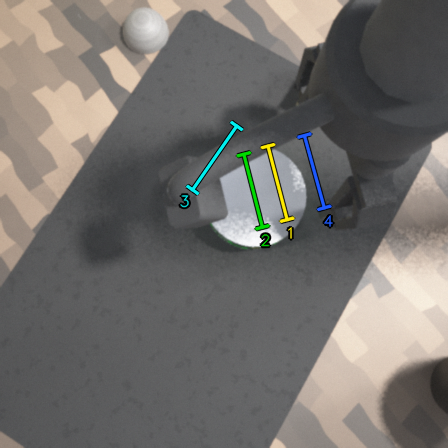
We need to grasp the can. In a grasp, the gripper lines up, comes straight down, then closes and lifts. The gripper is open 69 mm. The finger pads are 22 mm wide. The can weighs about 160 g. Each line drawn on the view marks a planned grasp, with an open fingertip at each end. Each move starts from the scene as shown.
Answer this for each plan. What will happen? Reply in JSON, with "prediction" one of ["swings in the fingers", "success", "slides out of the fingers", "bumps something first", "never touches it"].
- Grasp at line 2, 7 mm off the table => {"prediction": "bumps something first"}
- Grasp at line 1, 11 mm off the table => {"prediction": "bumps something first"}
